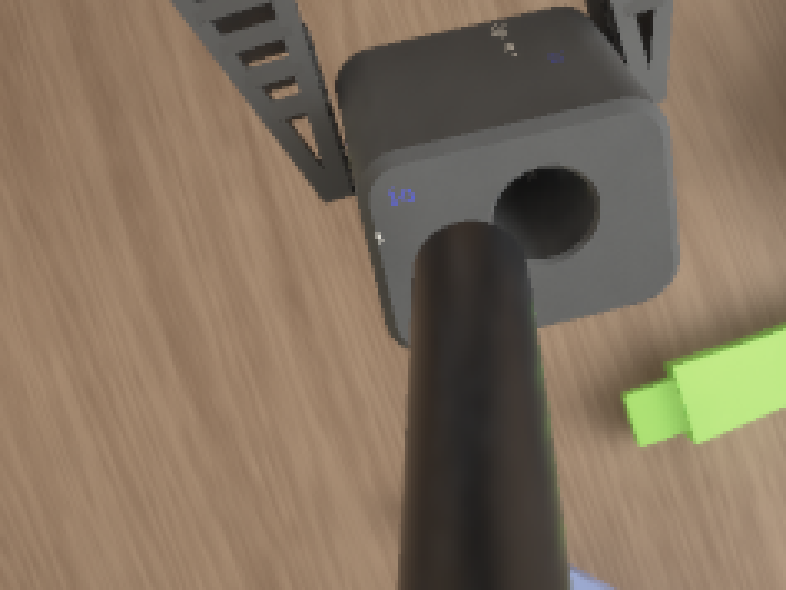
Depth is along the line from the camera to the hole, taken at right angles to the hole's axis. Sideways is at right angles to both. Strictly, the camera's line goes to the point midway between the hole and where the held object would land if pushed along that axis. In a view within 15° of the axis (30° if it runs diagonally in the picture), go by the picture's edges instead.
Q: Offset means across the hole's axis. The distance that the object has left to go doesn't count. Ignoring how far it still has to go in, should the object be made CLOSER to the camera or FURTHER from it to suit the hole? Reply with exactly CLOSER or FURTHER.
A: FURTHER

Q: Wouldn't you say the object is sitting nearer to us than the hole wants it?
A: Yes

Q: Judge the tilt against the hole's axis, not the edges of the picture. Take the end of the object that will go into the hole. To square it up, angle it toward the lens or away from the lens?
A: Toward the lens

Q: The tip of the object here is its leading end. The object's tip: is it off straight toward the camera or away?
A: Away, by 8°.

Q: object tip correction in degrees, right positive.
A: -6

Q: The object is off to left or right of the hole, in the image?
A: Left

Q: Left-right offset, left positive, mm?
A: 12.3 mm

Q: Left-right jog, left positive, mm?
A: -12.3 mm
